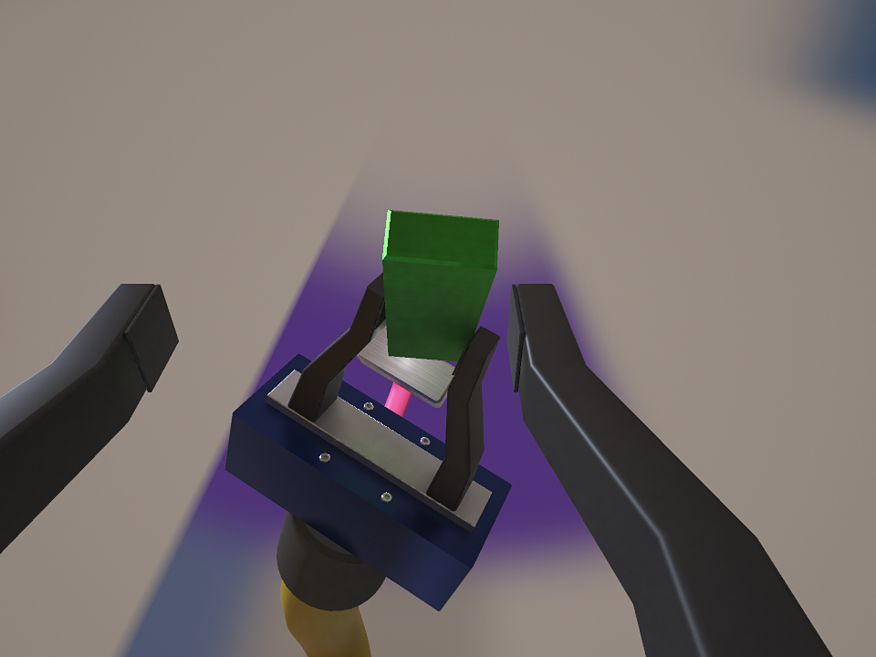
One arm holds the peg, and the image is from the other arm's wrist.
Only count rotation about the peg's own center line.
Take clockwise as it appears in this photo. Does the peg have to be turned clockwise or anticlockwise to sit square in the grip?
clockwise
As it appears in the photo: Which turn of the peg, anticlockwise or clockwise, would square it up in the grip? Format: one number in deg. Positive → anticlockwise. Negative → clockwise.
-27.3
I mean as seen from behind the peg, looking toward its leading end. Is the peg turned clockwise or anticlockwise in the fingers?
clockwise
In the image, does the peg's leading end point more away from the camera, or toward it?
toward
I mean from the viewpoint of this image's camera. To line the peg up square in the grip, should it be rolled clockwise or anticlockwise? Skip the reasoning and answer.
clockwise
